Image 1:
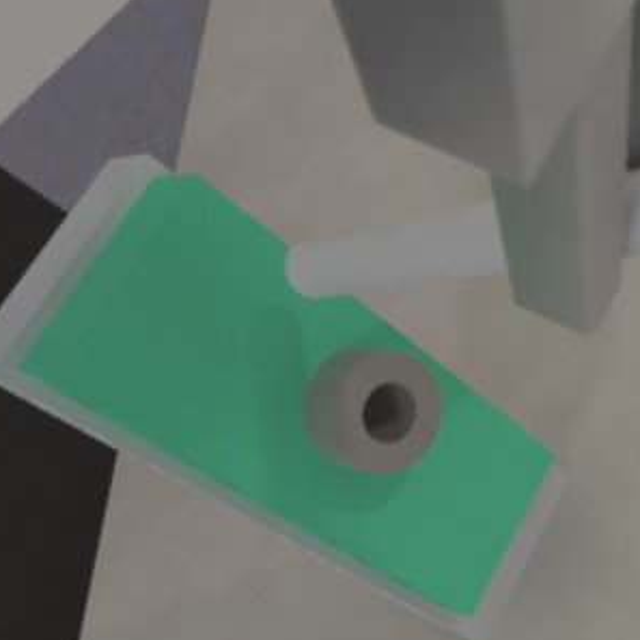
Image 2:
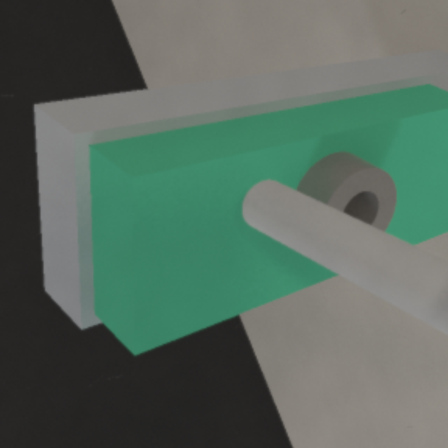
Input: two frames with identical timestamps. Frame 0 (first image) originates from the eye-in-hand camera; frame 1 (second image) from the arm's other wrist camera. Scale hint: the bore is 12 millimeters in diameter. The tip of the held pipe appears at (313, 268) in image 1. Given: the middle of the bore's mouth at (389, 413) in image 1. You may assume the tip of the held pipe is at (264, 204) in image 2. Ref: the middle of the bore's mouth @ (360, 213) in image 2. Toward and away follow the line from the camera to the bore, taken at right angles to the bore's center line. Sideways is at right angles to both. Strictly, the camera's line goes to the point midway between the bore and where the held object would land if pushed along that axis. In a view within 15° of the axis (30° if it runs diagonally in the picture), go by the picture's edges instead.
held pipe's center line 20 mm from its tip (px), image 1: (377, 257)
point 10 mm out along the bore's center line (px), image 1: (418, 419)
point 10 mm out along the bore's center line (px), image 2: (387, 229)
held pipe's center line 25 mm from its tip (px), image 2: (337, 241)
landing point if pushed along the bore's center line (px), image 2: (254, 197)
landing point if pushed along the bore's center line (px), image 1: (302, 267)
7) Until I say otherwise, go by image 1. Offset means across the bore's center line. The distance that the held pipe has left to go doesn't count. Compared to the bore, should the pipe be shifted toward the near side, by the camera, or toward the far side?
Toward the far side, 22.1 mm.
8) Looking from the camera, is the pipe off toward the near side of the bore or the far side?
Near side
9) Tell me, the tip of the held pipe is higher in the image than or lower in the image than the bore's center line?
higher
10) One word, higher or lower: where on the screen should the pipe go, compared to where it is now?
lower
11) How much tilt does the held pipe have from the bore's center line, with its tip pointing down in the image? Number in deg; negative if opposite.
6.8
